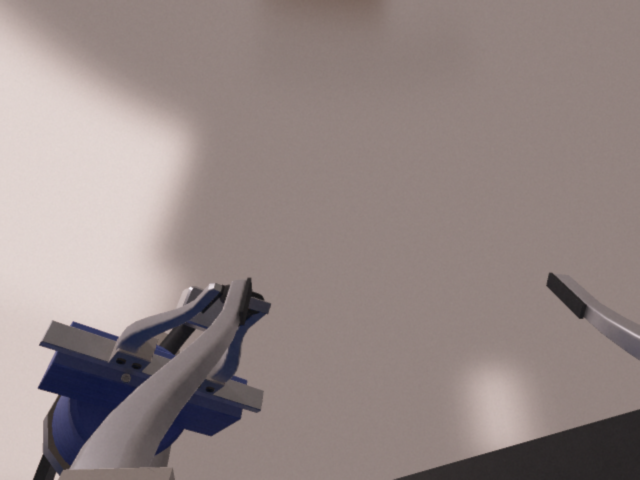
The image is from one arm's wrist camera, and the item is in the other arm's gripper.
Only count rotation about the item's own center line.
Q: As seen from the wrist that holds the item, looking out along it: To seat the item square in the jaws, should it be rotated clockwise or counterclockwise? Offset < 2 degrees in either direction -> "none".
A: counterclockwise

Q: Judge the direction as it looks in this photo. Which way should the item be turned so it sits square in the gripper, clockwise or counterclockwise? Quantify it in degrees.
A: clockwise, 5 degrees

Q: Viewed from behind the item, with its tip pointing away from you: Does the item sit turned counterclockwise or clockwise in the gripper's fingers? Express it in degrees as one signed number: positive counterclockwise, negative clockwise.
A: -5

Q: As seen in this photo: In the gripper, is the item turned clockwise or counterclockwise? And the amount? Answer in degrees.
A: counterclockwise, 5 degrees
